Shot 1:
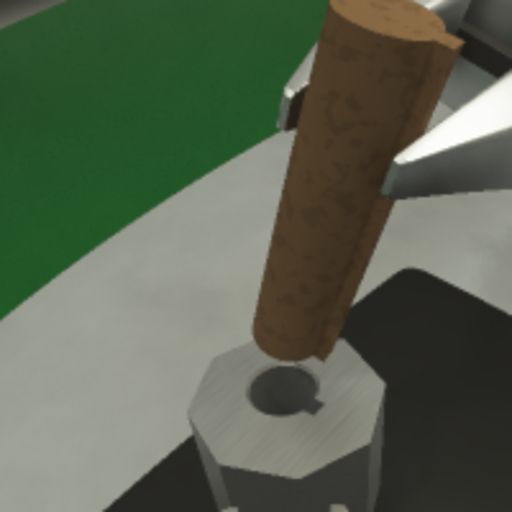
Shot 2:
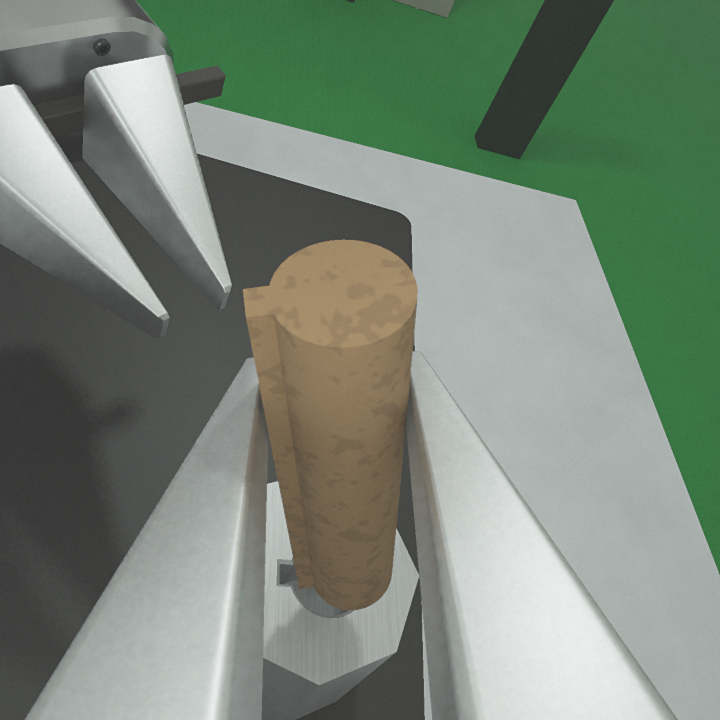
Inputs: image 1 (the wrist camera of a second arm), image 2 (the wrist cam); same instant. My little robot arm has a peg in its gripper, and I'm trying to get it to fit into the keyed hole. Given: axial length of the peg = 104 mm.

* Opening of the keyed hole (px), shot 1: (282, 388)
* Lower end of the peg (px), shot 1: (287, 332)
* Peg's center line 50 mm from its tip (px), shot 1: (324, 211)
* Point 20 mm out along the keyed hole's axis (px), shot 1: (276, 342)
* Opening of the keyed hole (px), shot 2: (329, 576)
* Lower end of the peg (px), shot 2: (351, 569)
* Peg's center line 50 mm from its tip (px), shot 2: (348, 474)
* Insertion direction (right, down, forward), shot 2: [-0.31, 0.60, 0.73]
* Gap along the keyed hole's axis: 19.6 mm
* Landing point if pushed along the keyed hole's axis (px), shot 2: (330, 595)
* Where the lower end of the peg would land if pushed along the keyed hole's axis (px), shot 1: (292, 377)
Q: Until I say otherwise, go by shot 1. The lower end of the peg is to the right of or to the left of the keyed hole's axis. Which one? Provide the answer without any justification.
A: Right
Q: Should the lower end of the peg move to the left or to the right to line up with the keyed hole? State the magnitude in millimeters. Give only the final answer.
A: Left, 3.6 mm
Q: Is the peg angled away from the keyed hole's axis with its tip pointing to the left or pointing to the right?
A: Left
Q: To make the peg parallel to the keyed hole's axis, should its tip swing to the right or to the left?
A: Right
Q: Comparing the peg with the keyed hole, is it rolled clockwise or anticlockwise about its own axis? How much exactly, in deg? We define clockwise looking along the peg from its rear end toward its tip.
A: Anticlockwise, 8°
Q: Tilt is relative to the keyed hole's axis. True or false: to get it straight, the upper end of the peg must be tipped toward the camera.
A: False
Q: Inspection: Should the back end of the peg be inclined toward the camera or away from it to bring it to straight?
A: The back end should be inclined 13° away from the camera.
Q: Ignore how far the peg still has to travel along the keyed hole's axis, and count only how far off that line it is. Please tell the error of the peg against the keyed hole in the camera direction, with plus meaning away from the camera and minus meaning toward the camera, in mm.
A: +4.1 mm
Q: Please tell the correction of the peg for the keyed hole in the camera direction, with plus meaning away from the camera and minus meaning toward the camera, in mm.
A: -4.1 mm
